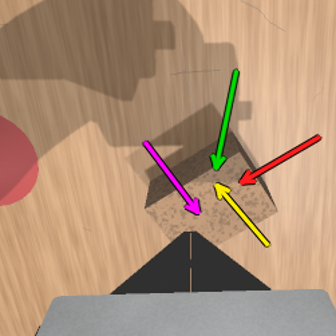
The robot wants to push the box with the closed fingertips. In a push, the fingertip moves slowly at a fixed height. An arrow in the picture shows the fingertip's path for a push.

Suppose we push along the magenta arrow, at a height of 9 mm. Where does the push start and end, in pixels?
From (145, 143) to (197, 212)

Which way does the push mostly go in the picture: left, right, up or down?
down

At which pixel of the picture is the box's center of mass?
(210, 195)

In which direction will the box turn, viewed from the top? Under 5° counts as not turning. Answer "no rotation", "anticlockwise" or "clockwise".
anticlockwise
